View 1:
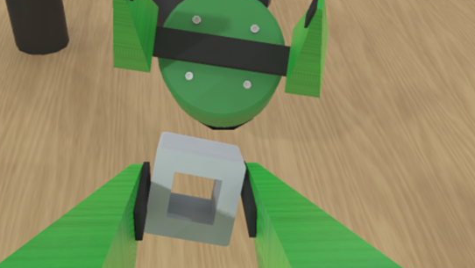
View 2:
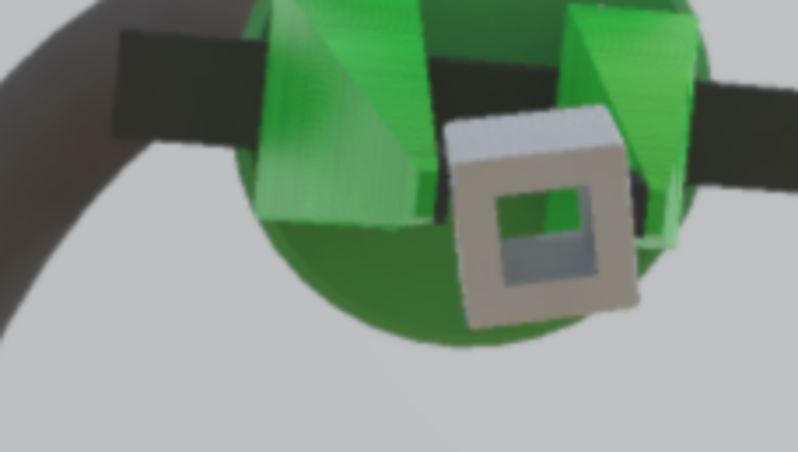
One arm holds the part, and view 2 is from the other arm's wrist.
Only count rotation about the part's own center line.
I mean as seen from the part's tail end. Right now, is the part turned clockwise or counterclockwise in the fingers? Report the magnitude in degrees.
Clockwise, 12°

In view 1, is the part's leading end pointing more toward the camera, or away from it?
Away
